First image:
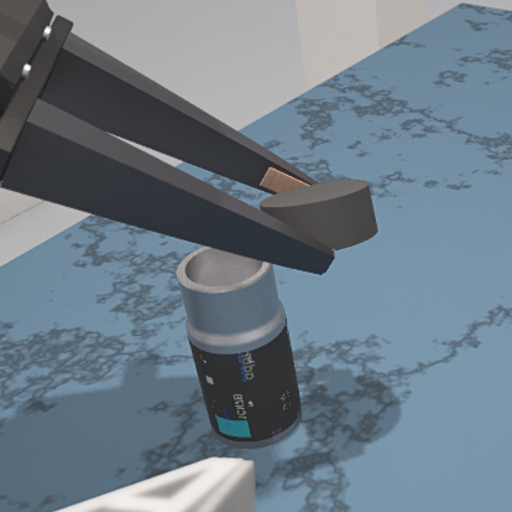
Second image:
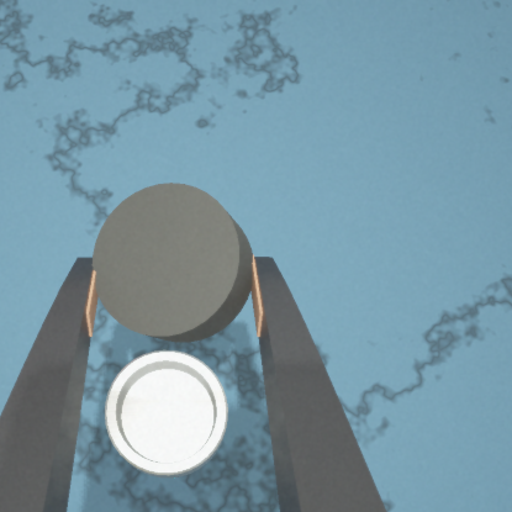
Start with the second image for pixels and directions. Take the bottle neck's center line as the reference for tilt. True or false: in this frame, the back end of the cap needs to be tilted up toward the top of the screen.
True
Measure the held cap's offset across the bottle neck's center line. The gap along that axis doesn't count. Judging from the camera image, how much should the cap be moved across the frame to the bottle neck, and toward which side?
5 mm toward the left
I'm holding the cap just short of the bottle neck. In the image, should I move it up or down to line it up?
down
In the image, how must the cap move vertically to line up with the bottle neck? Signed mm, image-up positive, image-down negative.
-38 mm
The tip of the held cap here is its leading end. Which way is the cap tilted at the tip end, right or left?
Right
